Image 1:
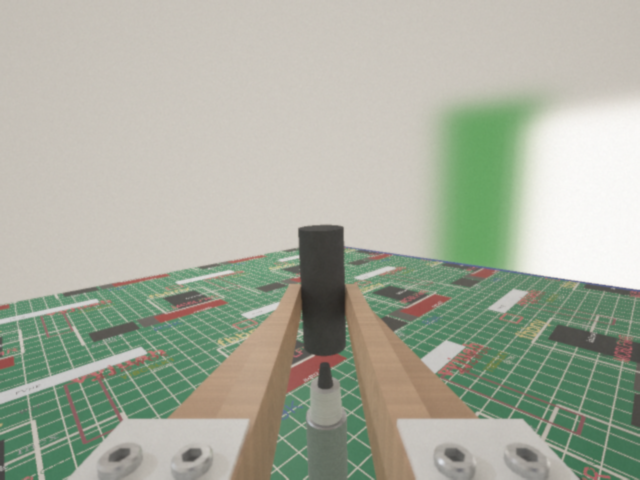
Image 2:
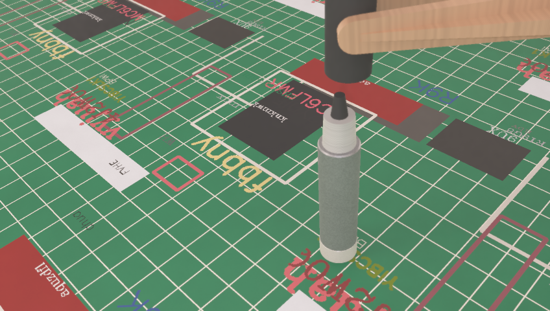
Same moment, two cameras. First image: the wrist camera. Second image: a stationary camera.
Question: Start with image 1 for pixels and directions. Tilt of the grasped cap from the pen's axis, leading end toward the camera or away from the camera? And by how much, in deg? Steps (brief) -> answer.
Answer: If it were straight, the grasped cap would be seen about 63° from end-on
It's seen about 62° from end-on
Its back end leans 63 - 62 = 1° toward the camera, so its leading end points away from the camera
Answer: away, 1°
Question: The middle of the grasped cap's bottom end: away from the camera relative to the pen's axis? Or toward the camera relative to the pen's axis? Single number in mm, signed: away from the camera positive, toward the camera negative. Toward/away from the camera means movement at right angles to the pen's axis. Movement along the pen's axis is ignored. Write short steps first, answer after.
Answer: Image 1: leading end at (324, 345), pen at (324, 364)
Image 2: leading end at (348, 70), pen at (339, 94)
Let g be the gap along the axis, d the offset away from image 1's camera, and s the offset to the right in image 1
s ≈ 0.3 mm
In image 1 it looks 8.0 mm out along the axis: 0.86 g + 0.51 d = 8.0
In image 2 it looks 3.3 mm across the axis (right is positive): -0.99 d - 0.11 s = 3.3
Solving: g = 11.3 mm, d = -3.4 mm
Answer: -3.4
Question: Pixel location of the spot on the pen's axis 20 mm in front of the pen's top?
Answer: (323, 324)
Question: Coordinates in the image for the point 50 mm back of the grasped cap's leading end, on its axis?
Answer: (321, 235)
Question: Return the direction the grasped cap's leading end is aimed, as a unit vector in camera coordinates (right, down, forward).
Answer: [0.03, 0.98, 0.20]
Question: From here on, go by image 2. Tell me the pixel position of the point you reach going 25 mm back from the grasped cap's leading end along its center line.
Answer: (350, 13)
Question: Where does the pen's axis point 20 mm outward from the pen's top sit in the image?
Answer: (340, 52)
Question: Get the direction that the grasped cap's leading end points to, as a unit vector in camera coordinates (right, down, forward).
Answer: [0.06, 0.75, 0.66]
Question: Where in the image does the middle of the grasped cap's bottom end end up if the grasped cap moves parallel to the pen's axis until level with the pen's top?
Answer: (347, 93)
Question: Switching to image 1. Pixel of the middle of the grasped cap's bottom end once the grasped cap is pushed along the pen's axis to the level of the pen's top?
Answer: (325, 368)
